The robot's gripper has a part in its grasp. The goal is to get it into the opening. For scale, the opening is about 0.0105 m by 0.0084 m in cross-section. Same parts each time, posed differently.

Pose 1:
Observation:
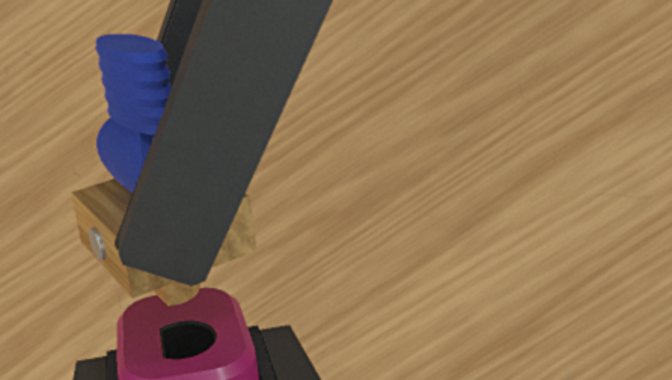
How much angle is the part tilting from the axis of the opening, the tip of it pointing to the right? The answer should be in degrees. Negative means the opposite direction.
0
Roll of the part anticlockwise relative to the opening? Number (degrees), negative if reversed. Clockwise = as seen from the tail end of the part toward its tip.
21
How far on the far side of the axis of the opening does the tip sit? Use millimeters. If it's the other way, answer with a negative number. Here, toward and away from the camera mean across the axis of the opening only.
6.0

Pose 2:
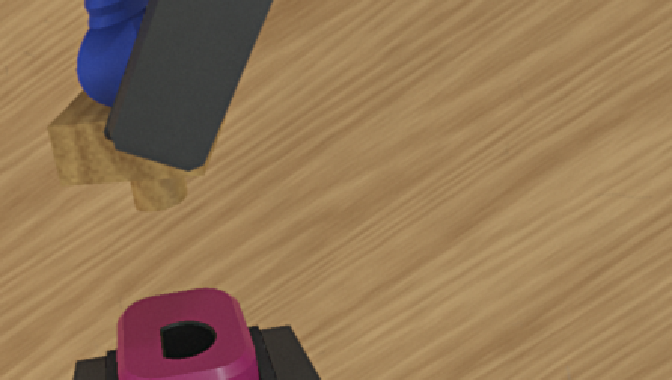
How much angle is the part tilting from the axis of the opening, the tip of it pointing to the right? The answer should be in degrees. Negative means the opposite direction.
1
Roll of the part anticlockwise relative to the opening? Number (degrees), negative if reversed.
-17
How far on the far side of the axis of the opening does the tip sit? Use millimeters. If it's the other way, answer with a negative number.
3.5

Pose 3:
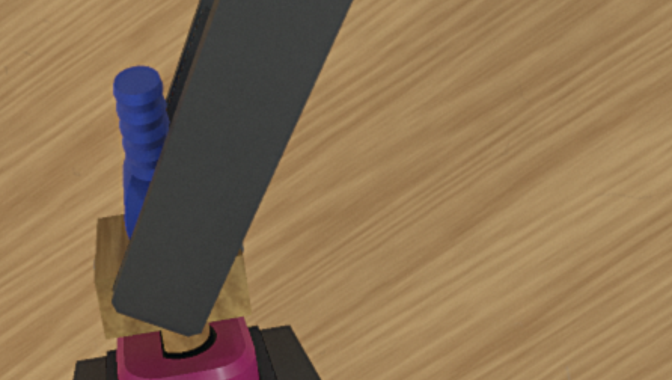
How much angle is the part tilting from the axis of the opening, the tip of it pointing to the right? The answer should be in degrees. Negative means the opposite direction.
0
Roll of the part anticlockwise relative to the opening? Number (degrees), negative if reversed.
0
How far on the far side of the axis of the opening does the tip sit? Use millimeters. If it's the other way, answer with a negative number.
0.0

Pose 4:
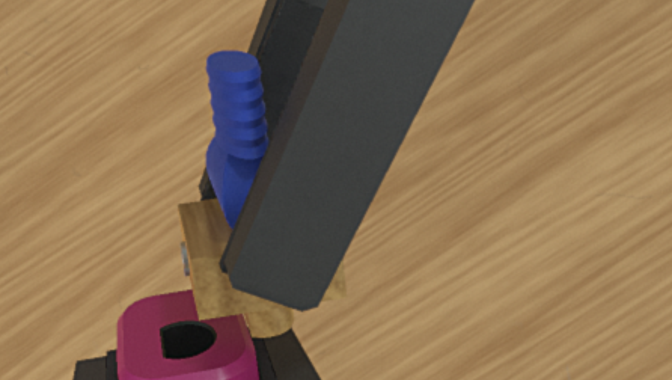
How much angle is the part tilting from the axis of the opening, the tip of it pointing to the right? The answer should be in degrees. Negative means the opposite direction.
-1
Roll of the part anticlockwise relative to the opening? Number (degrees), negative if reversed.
0

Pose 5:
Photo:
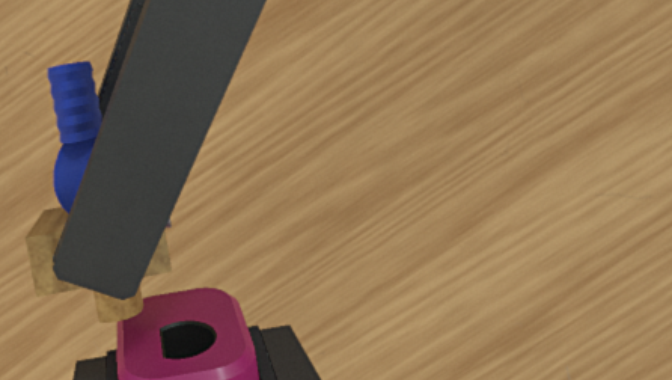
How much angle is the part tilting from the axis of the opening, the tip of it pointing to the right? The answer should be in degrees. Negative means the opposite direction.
0
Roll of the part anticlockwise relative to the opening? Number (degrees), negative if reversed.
0
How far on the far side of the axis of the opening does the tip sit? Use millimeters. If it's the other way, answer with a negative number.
8.0
